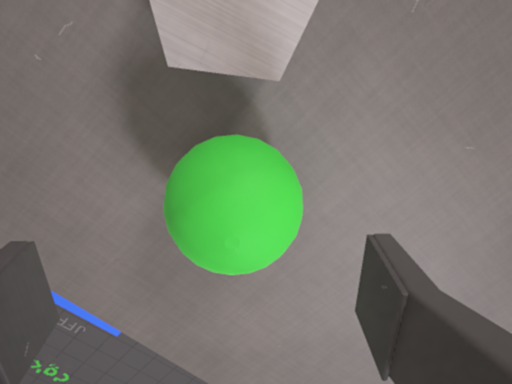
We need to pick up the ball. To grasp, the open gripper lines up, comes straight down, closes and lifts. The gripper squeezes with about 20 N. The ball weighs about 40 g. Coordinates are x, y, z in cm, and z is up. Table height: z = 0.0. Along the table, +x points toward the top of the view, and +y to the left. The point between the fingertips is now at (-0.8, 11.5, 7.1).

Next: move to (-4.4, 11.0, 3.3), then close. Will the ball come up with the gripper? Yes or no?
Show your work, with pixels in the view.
Open fingertips: (136, 288) and (329, 284)
Their height above the table: 3.3 cm
Way in: clear.
The fingers overlap it by 0.7 cm from their tips.
They only catch its edge, so the first finger pushes it aside.
Answer: No

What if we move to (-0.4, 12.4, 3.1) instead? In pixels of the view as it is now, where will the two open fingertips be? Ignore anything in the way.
(80, 194) and (300, 190)

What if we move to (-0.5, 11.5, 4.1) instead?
(95, 210) and (332, 205)
